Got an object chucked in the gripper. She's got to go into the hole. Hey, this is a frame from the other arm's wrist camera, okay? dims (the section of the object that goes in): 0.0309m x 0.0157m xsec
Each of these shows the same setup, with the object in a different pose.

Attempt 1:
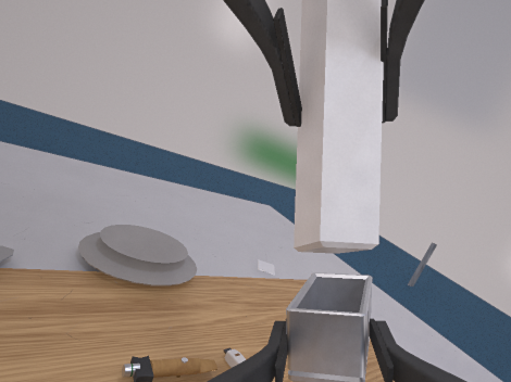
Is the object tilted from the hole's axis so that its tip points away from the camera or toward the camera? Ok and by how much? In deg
toward, 16°
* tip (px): (330, 250)

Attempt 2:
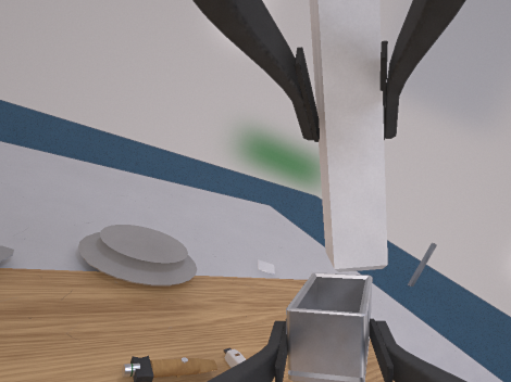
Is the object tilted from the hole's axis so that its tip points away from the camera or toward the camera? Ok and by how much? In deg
toward, 3°
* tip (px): (352, 261)

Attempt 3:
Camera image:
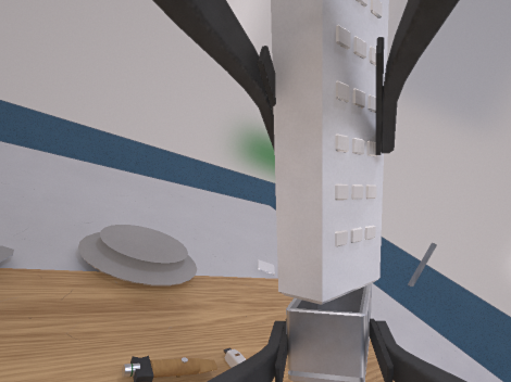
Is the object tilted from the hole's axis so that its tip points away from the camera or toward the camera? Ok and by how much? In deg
toward, 3°
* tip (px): (332, 288)

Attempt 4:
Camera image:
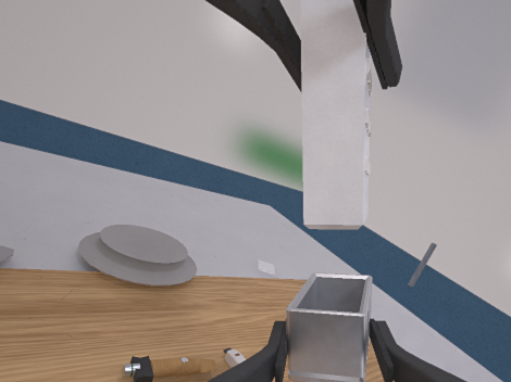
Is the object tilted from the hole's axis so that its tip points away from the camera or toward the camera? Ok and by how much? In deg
toward, 3°
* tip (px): (339, 224)

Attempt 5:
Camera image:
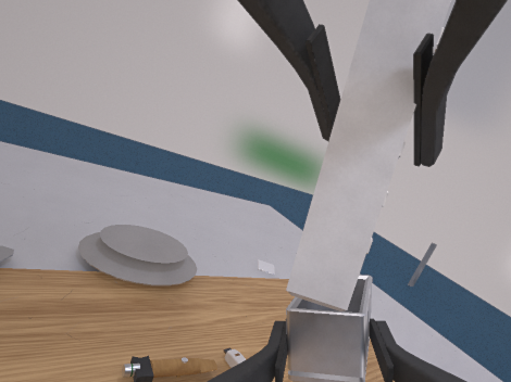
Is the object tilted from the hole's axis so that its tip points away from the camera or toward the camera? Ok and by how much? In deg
toward, 1°
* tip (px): (322, 287)

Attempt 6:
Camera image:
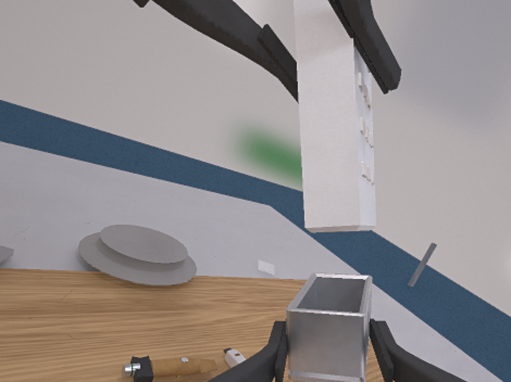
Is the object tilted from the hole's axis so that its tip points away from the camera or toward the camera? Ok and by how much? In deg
toward, 10°
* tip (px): (344, 231)

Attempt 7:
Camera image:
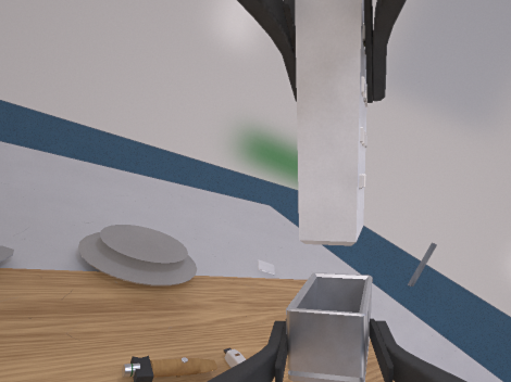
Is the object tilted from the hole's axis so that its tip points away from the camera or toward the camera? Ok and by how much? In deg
0°
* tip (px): (335, 236)

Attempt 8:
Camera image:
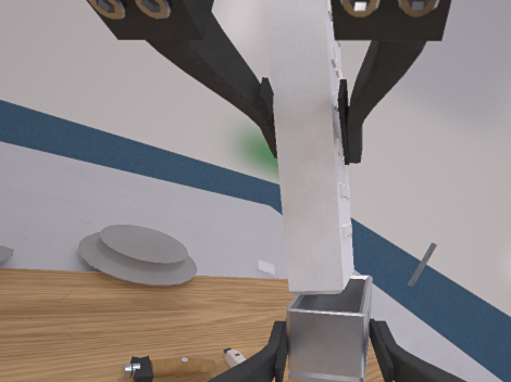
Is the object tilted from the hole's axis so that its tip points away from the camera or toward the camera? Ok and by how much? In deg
toward, 7°
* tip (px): (325, 284)
